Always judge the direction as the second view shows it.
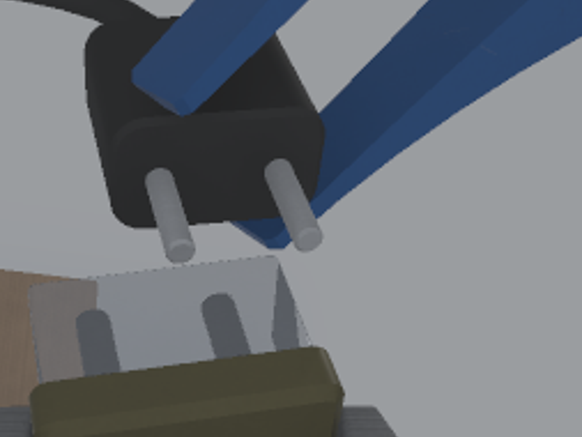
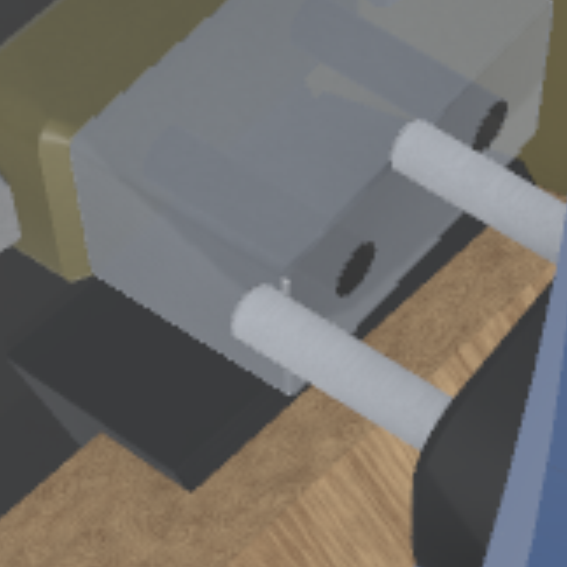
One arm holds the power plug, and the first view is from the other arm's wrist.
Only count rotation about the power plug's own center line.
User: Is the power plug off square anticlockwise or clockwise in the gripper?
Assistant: anticlockwise

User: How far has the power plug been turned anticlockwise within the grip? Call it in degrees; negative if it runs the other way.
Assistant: +32
